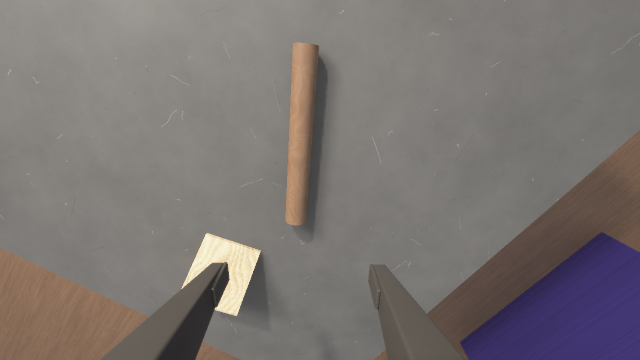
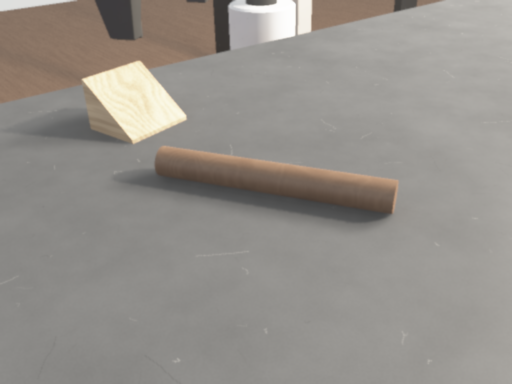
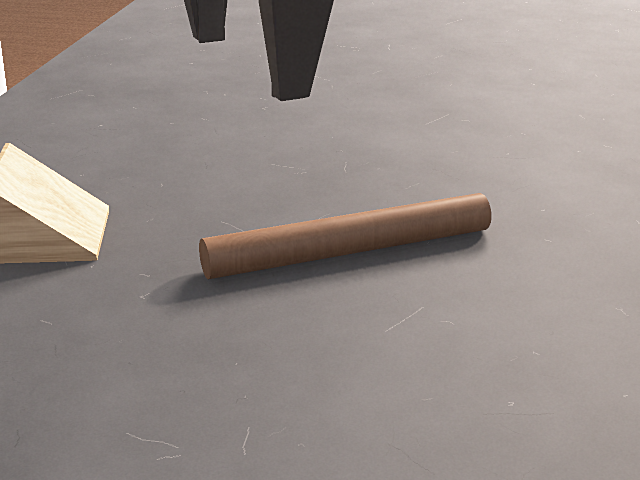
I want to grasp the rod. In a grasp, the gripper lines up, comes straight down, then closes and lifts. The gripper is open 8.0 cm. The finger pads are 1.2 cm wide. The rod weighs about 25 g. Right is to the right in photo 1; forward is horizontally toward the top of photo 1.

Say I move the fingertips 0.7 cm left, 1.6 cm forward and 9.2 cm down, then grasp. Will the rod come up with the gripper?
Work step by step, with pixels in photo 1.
Open fingertips: (252, 184) and (343, 185)
Their height above the table: 0.8 cm
Way in: clear.
The fingers overlap it by 1.1 cm from their tips.
Width at the pads: 1.9 cm
Once gripped, the pads press on it head-on.
Weight: about 25 g
Center of mass: (300, 142), 3.8 cm horizontally from the middle of where it's gripped
The pads can hold that.
Answer: Yes.

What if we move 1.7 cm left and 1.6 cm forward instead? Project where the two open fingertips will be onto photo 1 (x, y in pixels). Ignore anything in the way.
(195, 247) and (340, 249)

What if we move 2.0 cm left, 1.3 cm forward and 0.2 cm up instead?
(188, 253) and (335, 255)

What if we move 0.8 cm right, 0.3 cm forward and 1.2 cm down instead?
(248, 252) and (379, 254)

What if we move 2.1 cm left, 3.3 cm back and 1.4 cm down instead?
(210, 296) and (330, 298)

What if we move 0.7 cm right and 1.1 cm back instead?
(243, 286) and (379, 287)

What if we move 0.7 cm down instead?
(232, 261) and (366, 263)

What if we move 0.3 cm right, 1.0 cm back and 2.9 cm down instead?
(248, 252) and (364, 254)

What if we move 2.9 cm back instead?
(234, 309) and (365, 310)
